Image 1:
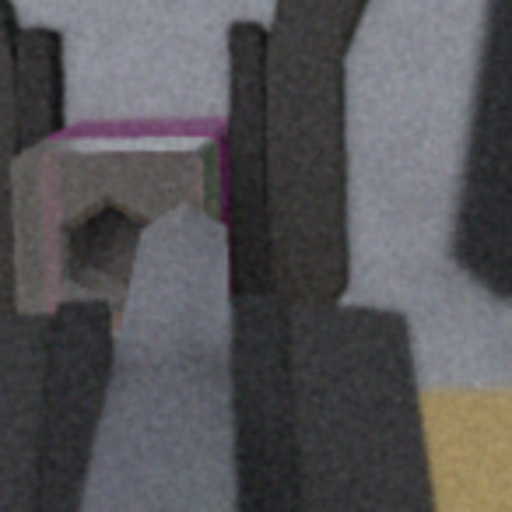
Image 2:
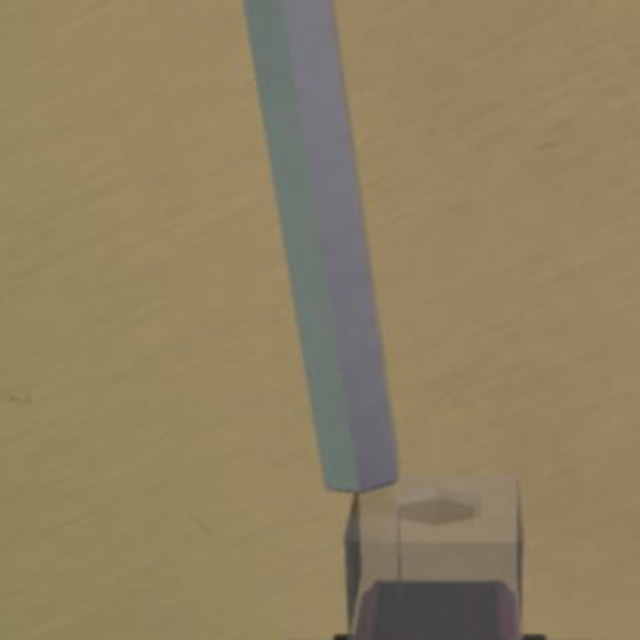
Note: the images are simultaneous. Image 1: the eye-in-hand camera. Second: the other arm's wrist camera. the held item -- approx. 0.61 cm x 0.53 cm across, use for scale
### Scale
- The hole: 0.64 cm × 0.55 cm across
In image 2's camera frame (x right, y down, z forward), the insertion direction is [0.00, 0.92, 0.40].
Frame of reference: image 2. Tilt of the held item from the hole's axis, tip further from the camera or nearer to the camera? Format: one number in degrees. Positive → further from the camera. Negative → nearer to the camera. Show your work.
If it were straight, the held item would be seen about 70° from end-on
It's seen about 70° from end-on
Its back end leans 70 - 70 = 0°
So: 0
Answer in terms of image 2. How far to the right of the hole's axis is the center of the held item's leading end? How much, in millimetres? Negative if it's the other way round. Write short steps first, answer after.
Tip at (363, 481), hole at (435, 506)
Gap along the axis ≈ 2.1 mm
Pushed straight in, it lands at (364, 509)
Its miss has a component of 71.3 px to the left
Scale that way ≈ 13.83 px/mm
Offset = 71.3 / 13.83 = 5.2 mm
So: -5.2
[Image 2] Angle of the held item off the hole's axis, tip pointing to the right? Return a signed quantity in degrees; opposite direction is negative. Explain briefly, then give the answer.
Tip at (363, 481)
20 mm back along its center line: (319, 195)
If it were straight, that would be at (353, 193)
The difference has a component of 34.6 px to the left
At about 15.29 px/mm, that's 34.6 / 15.29 = 2.3 mm
Its back end leans asin(2.3 / 20) = 7° that way, so its tip points to the right
So: 7
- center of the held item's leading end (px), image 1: (185, 250)
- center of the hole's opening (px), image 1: (109, 255)
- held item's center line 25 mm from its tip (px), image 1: (179, 321)
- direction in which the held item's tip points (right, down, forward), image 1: [0.02, -0.10, 0.99]
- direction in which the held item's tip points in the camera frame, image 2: [0.11, 0.91, 0.40]
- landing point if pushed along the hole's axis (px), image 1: (189, 245)
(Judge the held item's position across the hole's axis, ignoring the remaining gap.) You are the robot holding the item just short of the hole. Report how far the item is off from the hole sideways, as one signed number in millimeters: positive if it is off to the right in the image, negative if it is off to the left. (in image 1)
+5.1 mm
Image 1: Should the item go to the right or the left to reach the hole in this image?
The left
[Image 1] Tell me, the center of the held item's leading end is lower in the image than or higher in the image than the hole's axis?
higher
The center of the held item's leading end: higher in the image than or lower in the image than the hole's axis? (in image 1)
higher
